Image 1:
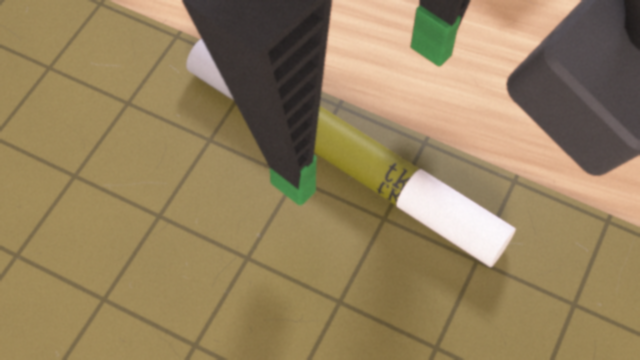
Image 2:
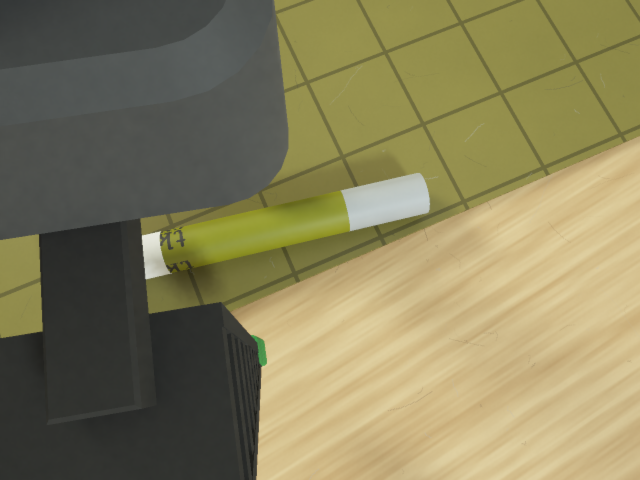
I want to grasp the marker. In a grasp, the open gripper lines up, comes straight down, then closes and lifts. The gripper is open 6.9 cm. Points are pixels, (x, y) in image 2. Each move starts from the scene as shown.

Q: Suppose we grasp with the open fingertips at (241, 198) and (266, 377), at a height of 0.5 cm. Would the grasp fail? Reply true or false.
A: false

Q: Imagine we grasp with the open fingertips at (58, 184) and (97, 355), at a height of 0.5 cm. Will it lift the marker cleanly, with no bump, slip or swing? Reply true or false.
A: true

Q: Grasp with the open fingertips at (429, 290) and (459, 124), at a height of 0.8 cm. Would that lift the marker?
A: No.

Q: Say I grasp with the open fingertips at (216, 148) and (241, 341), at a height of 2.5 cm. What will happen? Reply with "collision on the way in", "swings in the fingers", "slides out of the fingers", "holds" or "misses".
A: misses

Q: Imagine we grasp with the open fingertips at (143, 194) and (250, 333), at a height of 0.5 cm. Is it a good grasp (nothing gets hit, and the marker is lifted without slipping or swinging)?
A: Yes

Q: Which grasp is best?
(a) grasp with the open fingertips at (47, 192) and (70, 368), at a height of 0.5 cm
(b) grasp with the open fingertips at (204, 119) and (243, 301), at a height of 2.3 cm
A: (a)

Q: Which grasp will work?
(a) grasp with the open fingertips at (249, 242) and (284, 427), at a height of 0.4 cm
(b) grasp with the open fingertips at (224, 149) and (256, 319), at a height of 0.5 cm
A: (b)
